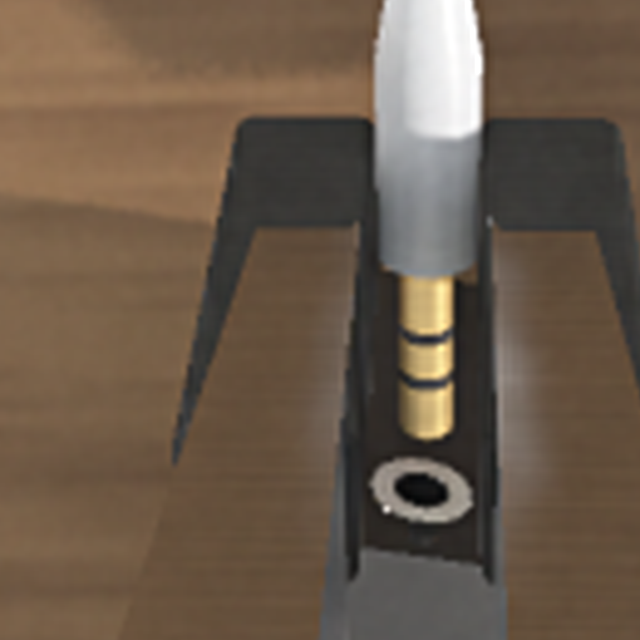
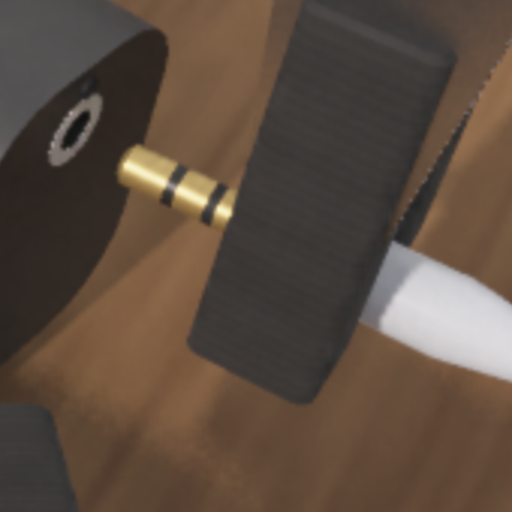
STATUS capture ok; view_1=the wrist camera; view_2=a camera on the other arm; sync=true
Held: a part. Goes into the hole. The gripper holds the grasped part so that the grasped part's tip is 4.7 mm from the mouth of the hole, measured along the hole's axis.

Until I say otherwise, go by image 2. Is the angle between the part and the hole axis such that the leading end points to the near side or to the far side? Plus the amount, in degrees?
near side, 6 degrees

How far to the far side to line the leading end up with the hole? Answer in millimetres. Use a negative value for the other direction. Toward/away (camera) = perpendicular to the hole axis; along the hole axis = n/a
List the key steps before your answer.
Image 2: leading end at (123, 161), hole at (75, 130)
Image 1: leading end at (427, 429), hole at (421, 490)
Let g be the gap along the axis, d the offset away from image 2's camera, and s the offset downward in image 2
s ≈ 0.0 mm
In image 2 it looks 4.6 mm out along the axis: 0.94 g + 0.33 d = 4.6
In image 1 it looks -0.5 mm across the axis (right is positive): -0.78 d + 0.62 s = -0.5
Solving: g = 4.7 mm, d = 0.6 mm
Answer: -0.6

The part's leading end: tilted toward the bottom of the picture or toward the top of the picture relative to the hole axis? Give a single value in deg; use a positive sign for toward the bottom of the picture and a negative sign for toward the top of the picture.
7
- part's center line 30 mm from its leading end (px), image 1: (428, 30)
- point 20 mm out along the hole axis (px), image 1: (471, 240)
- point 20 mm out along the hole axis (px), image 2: (281, 260)
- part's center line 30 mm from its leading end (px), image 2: (476, 329)
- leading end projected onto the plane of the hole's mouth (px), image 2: (77, 131)
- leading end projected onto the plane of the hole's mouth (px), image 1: (415, 485)

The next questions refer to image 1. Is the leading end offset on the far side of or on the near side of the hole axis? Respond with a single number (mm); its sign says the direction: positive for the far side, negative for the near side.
0.4
